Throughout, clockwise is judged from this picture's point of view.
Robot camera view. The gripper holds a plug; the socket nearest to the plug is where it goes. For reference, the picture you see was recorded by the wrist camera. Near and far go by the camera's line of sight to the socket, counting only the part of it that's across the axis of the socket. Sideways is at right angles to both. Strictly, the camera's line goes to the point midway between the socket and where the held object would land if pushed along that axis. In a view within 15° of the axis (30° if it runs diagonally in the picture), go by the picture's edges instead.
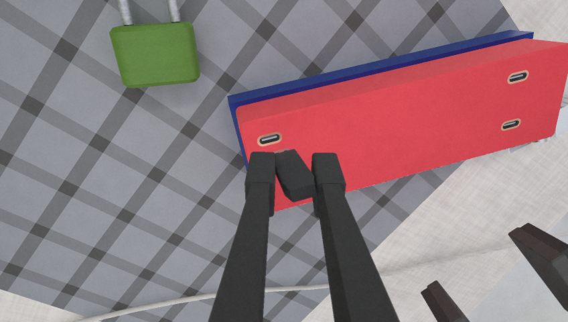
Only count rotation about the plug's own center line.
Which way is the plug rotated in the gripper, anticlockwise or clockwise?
Anticlockwise
